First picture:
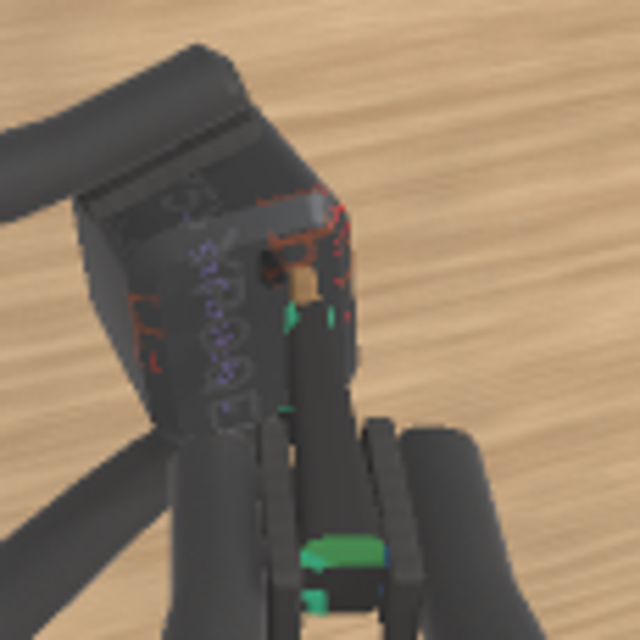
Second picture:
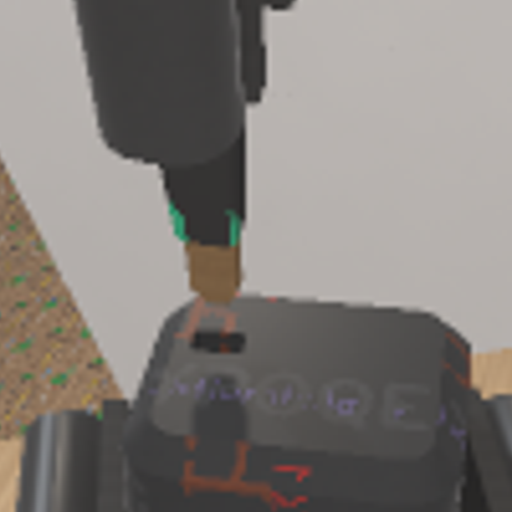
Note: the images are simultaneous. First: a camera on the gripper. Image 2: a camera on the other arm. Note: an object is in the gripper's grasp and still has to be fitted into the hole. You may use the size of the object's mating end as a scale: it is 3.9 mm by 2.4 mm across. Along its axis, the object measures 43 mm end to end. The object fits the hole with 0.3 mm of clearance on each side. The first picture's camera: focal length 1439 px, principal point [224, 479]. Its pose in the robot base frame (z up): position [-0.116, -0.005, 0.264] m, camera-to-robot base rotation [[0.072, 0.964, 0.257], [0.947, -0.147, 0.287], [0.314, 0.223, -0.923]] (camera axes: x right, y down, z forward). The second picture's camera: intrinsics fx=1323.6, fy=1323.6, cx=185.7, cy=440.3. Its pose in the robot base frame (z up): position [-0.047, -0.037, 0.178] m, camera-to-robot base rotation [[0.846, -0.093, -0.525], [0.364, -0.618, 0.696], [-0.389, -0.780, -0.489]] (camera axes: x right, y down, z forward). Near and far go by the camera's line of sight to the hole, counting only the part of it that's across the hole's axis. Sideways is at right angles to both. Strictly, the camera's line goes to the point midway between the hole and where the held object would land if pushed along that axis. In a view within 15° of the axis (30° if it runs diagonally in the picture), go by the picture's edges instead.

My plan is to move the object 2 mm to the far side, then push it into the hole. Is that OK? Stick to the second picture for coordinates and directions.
Not yet. That move goes the wrong way. Tilt the object's tail end 3 degrees right and 16 degrees to the far side, pivoting on its tip. Roll it 5 degrees counterclockwise, as seen from its tail end. Move the object 2 mm to the near side. Then slide it straight in.
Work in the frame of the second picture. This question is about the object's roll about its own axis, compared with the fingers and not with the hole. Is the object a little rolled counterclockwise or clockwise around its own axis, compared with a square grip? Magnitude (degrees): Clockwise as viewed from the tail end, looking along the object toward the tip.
Can't tell exactly from this view: somewhere between 23 degrees clockwise and 10 degrees counterclockwise. I'd look again from closer, or from another side.
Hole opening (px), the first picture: [272, 267]
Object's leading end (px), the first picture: [300, 275]
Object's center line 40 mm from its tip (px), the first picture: [339, 553]
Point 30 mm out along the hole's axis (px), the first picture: [397, 437]
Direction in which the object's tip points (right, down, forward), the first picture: [-0.03, -0.63, 0.77]
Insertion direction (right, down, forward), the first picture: [-0.32, -0.58, 0.75]
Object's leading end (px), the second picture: [218, 297]
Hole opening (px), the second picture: [218, 341]
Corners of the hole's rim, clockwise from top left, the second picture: [194, 328], [248, 333], [242, 355], [187, 350]
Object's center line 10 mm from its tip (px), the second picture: [208, 212]
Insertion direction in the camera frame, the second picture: [0.03, 0.76, 0.65]
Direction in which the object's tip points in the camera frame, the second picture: [0.09, 0.54, 0.84]
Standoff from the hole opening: 3 mm
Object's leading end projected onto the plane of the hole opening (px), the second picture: [218, 328]
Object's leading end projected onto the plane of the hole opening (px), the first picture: [289, 260]
